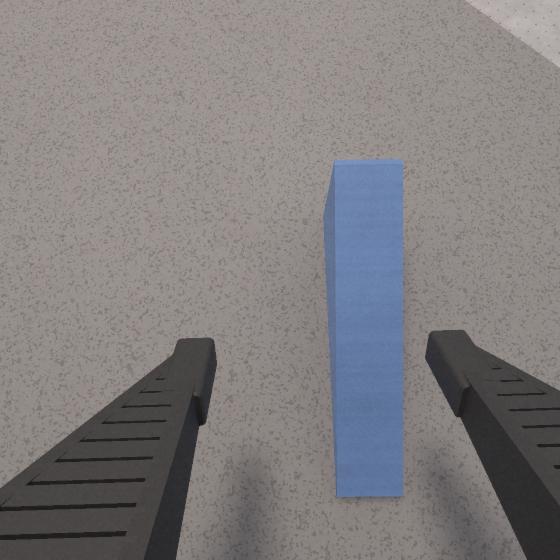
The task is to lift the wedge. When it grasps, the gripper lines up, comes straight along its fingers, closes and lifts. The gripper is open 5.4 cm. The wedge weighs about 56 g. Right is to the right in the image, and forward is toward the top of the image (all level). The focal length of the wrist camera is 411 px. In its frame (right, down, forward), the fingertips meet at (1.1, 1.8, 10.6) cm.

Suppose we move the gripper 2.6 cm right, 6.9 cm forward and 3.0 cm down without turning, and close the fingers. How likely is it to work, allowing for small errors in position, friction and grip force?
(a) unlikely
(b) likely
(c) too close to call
b
